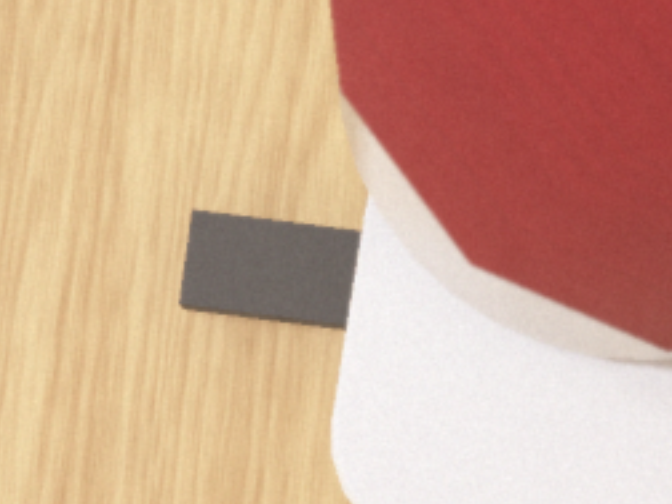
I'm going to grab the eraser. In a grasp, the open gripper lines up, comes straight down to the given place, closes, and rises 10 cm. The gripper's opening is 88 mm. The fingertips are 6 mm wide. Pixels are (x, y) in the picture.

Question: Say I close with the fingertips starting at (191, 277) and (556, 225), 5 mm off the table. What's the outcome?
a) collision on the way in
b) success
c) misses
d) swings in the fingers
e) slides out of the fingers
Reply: a
